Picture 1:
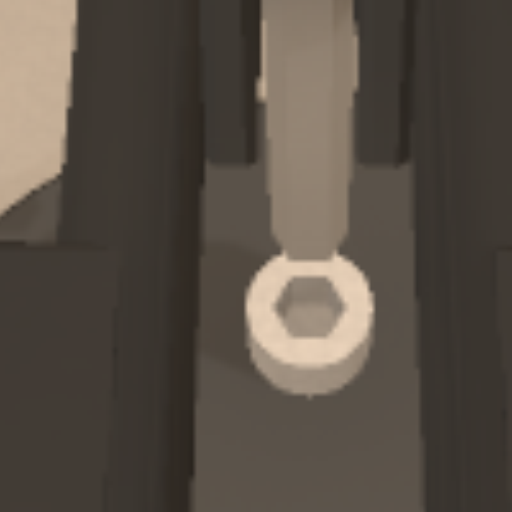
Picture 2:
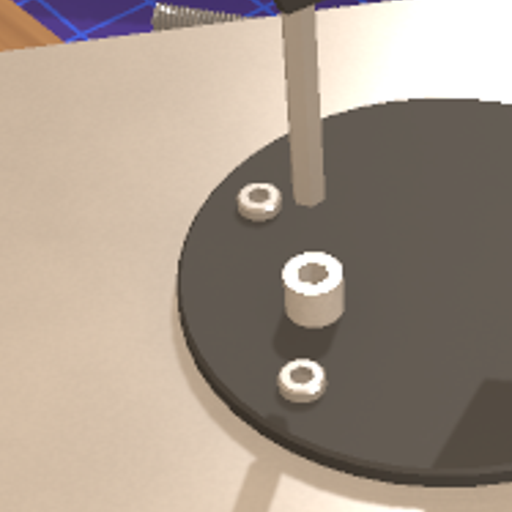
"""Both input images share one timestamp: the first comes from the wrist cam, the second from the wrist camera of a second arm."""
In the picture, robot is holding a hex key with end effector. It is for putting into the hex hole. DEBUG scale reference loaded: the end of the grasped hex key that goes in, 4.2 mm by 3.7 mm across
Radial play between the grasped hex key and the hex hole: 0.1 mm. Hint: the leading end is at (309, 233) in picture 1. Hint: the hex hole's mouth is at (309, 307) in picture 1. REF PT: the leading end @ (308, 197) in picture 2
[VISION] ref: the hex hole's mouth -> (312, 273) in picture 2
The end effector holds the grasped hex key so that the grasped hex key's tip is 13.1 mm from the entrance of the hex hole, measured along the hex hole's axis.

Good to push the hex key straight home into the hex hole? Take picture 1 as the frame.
Yes. It's lined up and straight, so guide it straight in.
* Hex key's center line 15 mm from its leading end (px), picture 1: (309, 129)
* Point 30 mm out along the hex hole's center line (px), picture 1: (309, 113)
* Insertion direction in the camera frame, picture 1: [-0.02, 0.53, 0.85]
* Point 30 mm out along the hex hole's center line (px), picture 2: (302, 90)
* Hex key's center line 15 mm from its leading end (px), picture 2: (303, 102)
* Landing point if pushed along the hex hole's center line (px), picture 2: (313, 273)
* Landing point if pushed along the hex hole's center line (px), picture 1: (309, 308)
